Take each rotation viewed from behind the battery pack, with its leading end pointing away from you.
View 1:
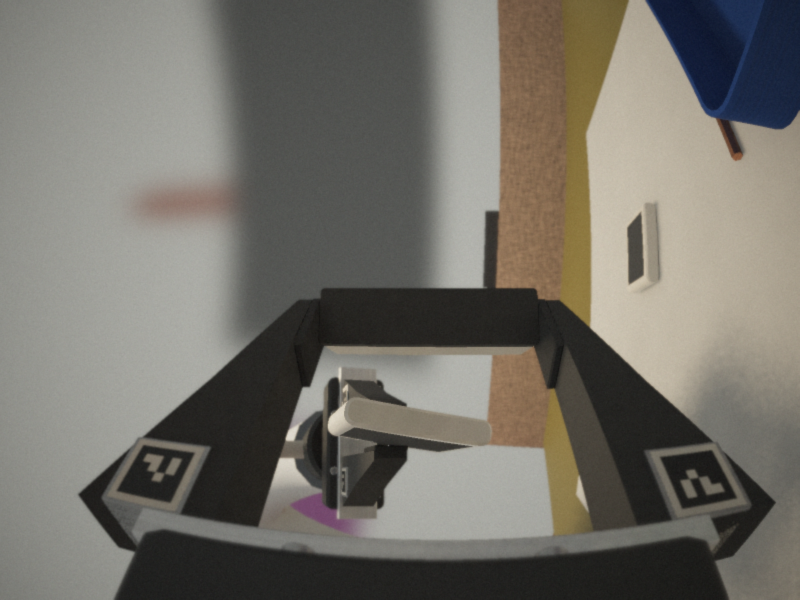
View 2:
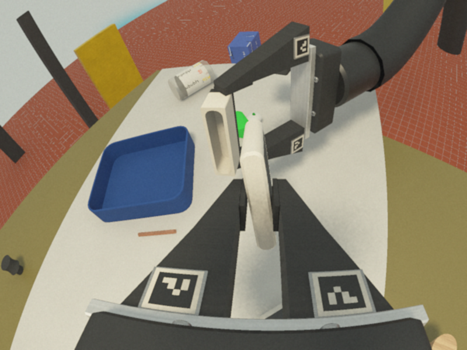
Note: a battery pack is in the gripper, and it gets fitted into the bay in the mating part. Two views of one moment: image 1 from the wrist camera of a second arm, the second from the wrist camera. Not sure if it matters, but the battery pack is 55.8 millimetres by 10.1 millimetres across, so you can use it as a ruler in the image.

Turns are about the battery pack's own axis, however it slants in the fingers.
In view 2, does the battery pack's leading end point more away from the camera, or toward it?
Away

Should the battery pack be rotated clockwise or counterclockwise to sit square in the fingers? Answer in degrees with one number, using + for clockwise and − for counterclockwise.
9

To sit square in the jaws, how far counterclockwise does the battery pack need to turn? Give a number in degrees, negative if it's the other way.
-9
